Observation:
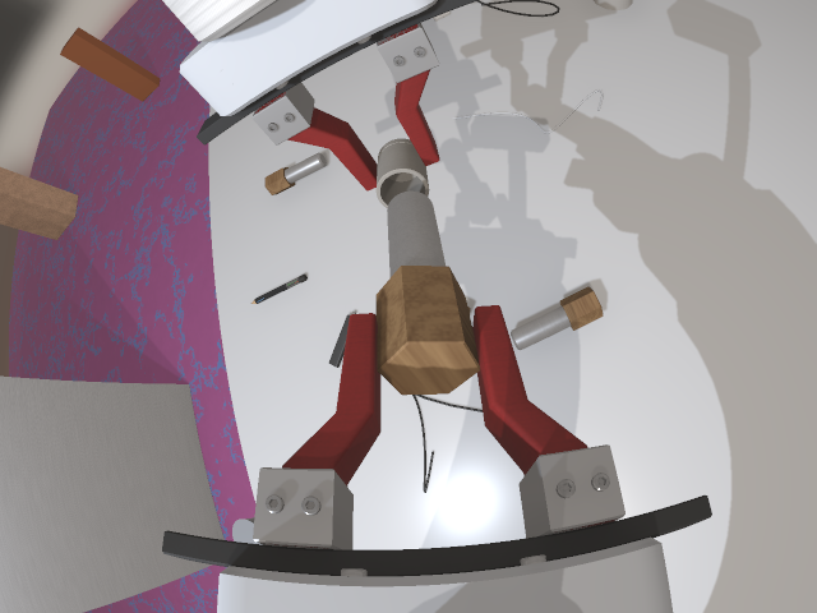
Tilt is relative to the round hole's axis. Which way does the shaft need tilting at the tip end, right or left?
Right

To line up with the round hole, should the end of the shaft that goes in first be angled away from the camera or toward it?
toward

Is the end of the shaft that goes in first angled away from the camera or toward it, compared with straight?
away

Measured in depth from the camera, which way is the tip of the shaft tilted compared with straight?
Away from the camera

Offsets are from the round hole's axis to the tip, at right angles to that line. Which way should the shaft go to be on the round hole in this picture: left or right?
left

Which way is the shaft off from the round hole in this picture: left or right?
right

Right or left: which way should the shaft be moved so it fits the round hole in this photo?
left

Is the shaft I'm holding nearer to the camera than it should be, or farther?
It's farther than it should be.
